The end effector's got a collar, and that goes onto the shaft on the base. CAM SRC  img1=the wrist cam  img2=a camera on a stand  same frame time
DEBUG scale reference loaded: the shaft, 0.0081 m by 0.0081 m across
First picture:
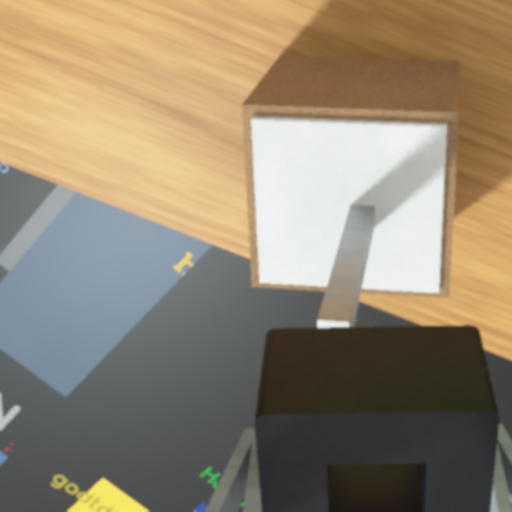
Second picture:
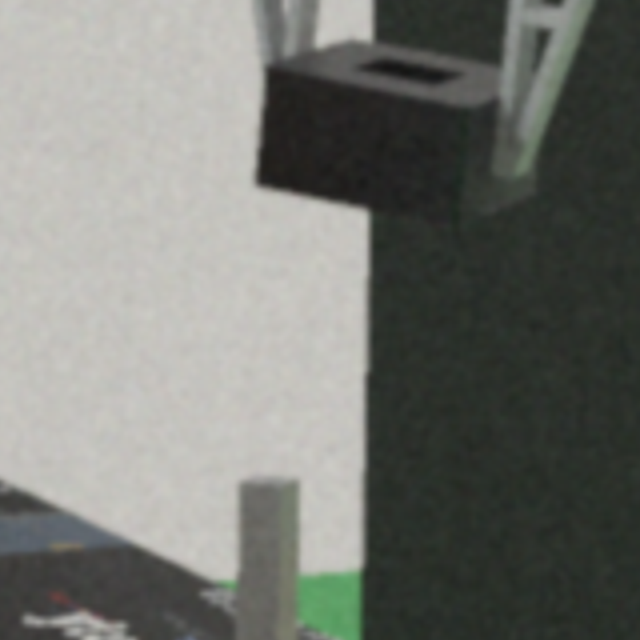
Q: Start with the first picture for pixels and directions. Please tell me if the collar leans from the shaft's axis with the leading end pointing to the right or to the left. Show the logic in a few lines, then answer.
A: Leading end at [372, 406]
20 mm back along its center line: [376, 491]
If it were straight, that would be at [361, 482]
The difference has a component of 16.8 px to the right
At about 5.95 px/mm, that's 16.8 / 5.95 = 2.8 mm
Its back end leans asin(2.8 / 20) = 8° that way, so its leading end points to the left
Answer: left

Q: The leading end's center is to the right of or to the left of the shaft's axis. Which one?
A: right

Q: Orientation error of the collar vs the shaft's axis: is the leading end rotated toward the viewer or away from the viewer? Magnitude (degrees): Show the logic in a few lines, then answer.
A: Leading end at [372, 406]
20 mm back along its center line: [376, 491]
If it were straight, that would be at [361, 482]
The difference has a component of 6.2 px away from the viewer
At about 4.58 px/mm, that's 6.2 / 4.58 = 1.4 mm
Its back end leans asin(1.4 / 20) = 4° that way, so its leading end points toward the viewer
Answer: toward, 4°

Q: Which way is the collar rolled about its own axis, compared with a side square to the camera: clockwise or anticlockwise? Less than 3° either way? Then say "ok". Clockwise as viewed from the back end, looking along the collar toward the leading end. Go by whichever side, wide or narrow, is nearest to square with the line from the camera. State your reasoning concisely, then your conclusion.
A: Across its leading end, its midline runs from [270, 408] to [473, 405]
Square to the camera, that would run from [270, 411] to [474, 402]
So it's rolled about 2° clockwise
Answer: ok

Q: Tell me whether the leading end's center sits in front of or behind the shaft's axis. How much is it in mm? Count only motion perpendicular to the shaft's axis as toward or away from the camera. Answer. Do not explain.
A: in front, 20.8 mm

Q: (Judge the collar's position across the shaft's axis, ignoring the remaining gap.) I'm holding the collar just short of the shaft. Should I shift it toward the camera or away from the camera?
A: I should shift it away from the camera.

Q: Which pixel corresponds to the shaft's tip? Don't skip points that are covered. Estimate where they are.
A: [333, 334]

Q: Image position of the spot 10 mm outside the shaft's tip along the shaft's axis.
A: [327, 357]

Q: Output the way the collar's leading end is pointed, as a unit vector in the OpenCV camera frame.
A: [-0.02, -0.48, 0.88]

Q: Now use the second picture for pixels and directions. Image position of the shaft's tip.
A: [269, 480]

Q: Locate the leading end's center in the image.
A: [396, 190]

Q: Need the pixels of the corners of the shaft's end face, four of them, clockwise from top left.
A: [238, 481], [258, 474], [300, 478], [281, 485]

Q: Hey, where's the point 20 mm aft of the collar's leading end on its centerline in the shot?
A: [408, 80]

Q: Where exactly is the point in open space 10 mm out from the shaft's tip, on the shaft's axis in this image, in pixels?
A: [270, 424]

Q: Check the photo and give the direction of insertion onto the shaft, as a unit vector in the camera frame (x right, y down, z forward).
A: [-0.05, 0.99, 0.16]

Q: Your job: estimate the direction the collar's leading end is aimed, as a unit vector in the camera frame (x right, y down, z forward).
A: [-0.15, 0.95, 0.28]

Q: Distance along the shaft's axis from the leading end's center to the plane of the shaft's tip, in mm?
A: 50.9 mm

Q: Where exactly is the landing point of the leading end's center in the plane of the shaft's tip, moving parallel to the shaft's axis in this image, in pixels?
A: [389, 471]

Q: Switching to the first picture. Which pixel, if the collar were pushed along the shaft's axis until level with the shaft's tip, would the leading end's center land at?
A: [392, 274]
